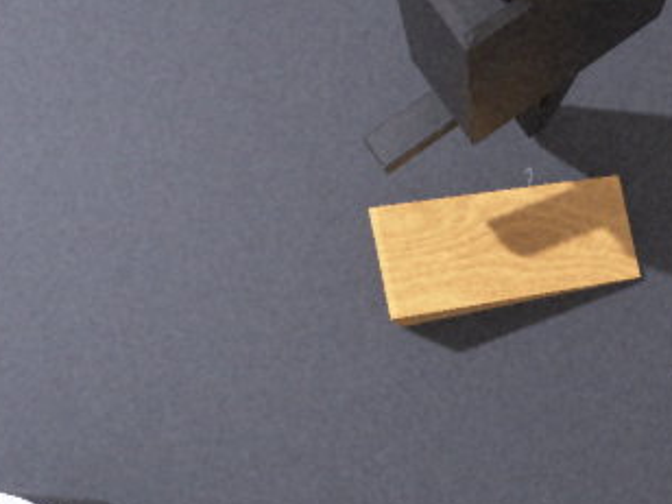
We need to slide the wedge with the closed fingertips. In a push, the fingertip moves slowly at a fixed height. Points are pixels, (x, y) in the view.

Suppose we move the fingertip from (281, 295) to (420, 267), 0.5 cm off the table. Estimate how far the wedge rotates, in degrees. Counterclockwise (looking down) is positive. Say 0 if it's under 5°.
0
